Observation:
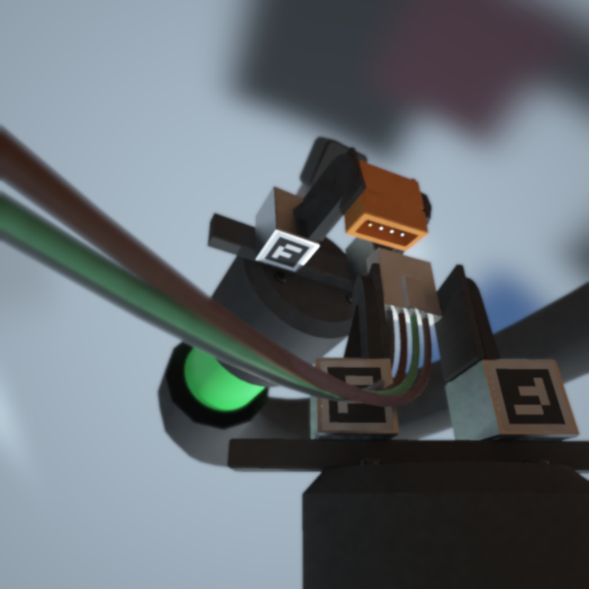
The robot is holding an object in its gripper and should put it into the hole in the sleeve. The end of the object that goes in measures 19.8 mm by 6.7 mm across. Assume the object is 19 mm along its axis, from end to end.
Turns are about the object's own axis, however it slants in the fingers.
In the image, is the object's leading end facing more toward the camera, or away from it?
Away
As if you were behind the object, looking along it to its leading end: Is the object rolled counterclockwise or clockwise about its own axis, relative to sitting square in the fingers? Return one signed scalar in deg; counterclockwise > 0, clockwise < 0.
-22.5
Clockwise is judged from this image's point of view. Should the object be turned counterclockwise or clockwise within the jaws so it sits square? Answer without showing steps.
Counterclockwise
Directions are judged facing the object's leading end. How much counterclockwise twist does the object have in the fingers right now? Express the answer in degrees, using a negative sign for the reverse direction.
22.5
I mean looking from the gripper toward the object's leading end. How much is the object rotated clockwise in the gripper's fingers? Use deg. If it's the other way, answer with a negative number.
22.5
